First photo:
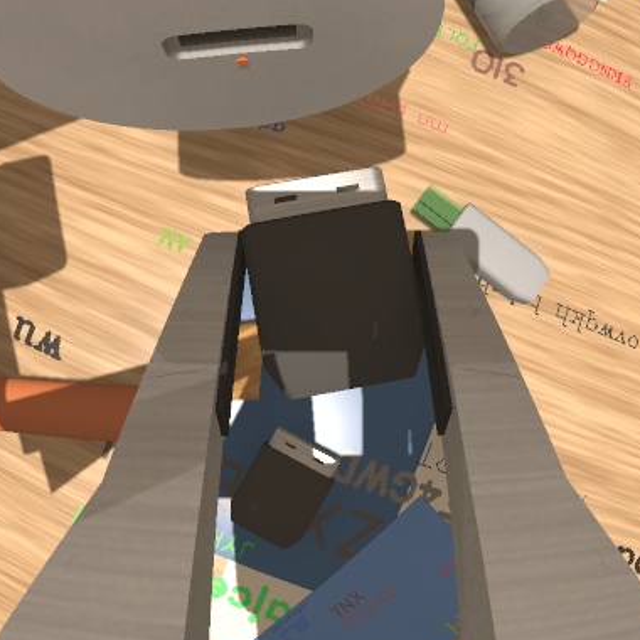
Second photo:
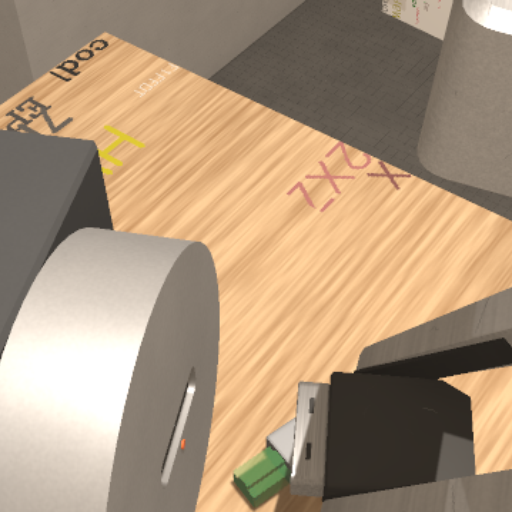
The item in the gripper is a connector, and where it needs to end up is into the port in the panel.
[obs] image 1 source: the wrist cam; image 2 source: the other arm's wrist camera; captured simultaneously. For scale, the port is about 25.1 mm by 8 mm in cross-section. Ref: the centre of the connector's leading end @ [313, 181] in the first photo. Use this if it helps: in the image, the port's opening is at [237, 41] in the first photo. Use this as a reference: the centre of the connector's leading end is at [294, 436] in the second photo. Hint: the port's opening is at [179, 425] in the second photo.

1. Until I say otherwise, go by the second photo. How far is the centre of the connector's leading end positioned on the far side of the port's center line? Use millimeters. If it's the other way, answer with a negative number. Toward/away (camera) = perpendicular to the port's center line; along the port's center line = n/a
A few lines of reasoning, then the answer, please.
The second photo: leading end at [294, 436], port at [179, 425]
The first photo: leading end at [313, 181], port at [237, 41]
Let g be the gap along the axis, d the offset away from the second photo's camera, and s the offset downward in the second photo
s ≈ -1.7 mm
In the second photo it looks 24.3 mm out along the axis: 0.98 g + 0.21 d = 24.3
In the first photo it looks 12.5 mm across the axis (right is positive): 0.59 d - 0.81 s = 12.5
Solving: g = 20.8 mm, d = 18.9 mm
Answer: 18.9
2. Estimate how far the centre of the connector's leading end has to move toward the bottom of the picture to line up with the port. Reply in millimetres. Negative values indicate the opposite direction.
1.7
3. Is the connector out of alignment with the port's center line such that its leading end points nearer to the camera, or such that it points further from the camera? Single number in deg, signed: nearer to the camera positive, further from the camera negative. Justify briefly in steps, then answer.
If it were straight, the connector would be seen about 85° from end-on
It's seen about 88° from end-on
Its tail end leans 88 - 85 = 3° further from the camera, so its leading end points nearer to the camera
Answer: 3
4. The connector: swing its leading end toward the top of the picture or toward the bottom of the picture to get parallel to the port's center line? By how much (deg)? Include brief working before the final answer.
Leading end at [294, 436]
30 mm back along its center line: [438, 447]
If it were straight, that would be at [437, 459]
The difference has a component of 12.1 px toward the top of the picture
At about 5.0 px/mm, that's 12.1 / 5.0 = 2.4 mm
Its tail end leans asin(2.4 / 30) = 5° that way, so its leading end points toward the bottom of the picture
Answer: Up, 5°
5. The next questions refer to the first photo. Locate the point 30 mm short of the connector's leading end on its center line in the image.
[344, 349]
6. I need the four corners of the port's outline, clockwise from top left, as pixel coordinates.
[158, 38], [313, 23], [313, 47], [169, 61]
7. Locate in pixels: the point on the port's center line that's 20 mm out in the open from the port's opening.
[241, 152]
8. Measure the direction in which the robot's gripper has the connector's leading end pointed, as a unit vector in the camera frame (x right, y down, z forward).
[-0.17, -0.98, 0.12]
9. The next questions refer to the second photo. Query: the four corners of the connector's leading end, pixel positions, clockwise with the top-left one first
[298, 376], [298, 396], [290, 498], [290, 480]
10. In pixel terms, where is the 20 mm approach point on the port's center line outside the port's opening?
[279, 442]
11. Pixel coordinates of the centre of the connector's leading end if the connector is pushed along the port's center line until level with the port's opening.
[198, 420]
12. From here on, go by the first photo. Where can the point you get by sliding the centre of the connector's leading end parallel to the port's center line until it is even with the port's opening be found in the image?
[305, 77]
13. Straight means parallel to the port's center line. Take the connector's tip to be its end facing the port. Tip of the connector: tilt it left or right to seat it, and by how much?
Right by 6°
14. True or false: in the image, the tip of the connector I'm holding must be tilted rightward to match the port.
True
